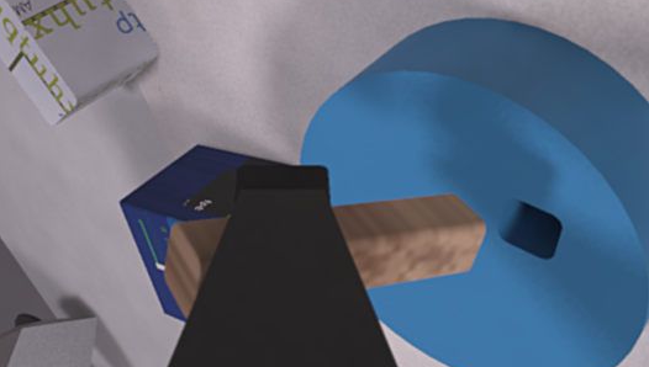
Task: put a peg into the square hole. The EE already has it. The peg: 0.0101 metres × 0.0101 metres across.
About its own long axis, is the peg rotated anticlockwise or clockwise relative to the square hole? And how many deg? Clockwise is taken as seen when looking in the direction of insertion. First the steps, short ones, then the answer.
Across its tip, its midline runs from (449, 256) to (469, 206)
Matched to the square hole, that would run from (449, 256) to (469, 206)
So it's rolled about 0°
Final answer: 0°
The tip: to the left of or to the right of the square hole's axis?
Left
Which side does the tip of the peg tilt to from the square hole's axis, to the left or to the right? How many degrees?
29° right
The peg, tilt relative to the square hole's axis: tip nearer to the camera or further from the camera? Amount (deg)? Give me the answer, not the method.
9° further
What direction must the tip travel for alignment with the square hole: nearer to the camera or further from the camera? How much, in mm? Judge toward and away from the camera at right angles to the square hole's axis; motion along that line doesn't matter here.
12.2 mm further
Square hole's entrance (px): (529, 229)
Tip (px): (459, 231)
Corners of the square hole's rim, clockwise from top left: (506, 193), (565, 220), (551, 263), (495, 237)
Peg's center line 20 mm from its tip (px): (356, 246)
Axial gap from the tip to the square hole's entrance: 22.3 mm
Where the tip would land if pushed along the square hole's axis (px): (521, 160)
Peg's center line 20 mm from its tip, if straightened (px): (392, 309)
